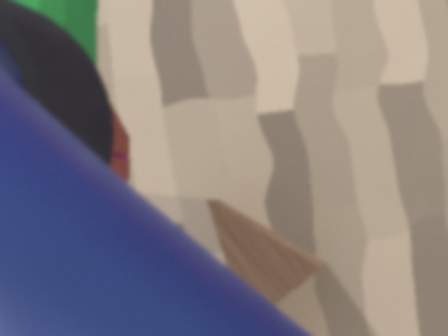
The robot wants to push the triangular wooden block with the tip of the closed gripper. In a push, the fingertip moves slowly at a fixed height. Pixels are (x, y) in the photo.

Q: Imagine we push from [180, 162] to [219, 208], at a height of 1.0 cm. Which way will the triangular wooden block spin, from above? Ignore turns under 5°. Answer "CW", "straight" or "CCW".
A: straight
